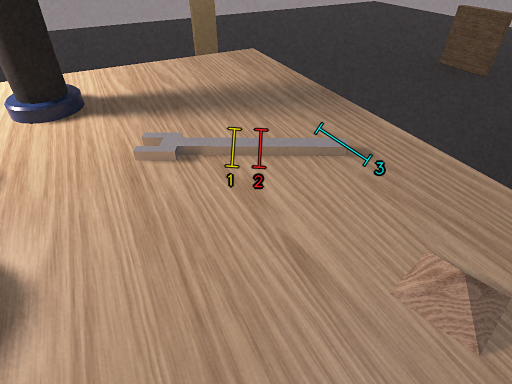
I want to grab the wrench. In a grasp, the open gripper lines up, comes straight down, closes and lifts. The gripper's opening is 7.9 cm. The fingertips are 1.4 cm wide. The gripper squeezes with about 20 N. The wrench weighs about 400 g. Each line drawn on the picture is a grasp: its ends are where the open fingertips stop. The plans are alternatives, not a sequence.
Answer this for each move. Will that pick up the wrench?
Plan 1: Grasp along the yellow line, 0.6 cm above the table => Yes
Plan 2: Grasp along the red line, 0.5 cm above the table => Yes
